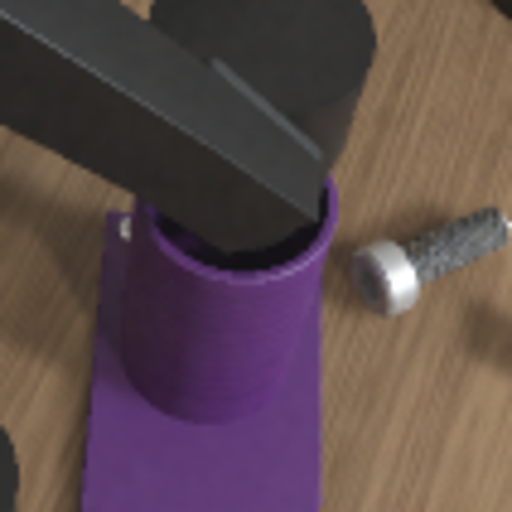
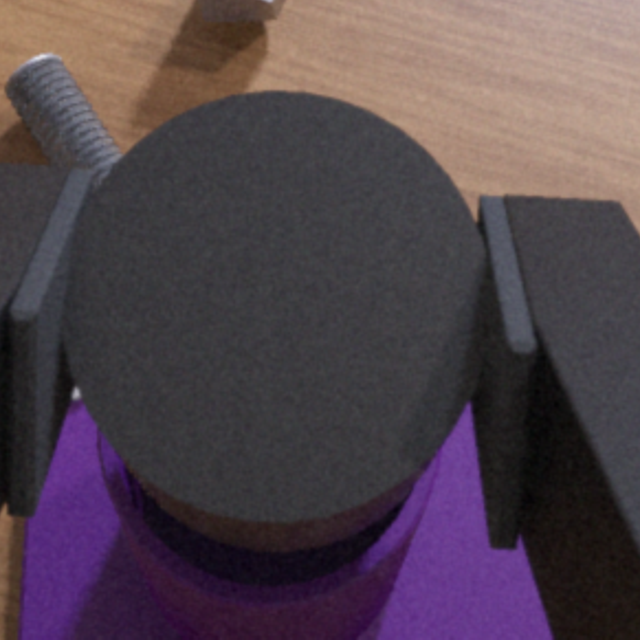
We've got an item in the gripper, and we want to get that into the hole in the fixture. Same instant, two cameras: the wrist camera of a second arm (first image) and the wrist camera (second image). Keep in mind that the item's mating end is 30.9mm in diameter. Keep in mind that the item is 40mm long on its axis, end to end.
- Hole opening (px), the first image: (237, 193)
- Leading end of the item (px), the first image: (237, 192)
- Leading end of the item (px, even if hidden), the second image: (281, 411)
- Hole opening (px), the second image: (270, 414)
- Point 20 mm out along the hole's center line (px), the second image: (269, 356)
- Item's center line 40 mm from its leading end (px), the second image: (276, 290)
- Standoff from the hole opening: 1.7 mm
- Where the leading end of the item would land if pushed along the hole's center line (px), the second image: (280, 415)
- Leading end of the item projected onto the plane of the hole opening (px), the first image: (236, 198)
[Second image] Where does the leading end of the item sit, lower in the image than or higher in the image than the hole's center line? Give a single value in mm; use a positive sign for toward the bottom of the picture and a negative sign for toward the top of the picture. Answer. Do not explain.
0.1
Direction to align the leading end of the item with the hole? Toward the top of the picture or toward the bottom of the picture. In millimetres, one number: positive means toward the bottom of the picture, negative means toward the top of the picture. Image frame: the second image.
-0.1
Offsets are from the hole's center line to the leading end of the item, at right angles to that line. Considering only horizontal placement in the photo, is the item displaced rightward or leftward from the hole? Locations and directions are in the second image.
It's displaced rightward.
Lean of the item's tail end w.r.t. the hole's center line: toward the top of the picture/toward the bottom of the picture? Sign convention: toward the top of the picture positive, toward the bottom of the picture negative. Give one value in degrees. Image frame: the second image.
-2
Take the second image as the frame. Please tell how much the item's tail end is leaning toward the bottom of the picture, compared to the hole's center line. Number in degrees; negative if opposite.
2
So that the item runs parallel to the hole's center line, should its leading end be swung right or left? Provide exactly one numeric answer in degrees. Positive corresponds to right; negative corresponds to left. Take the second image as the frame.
-1
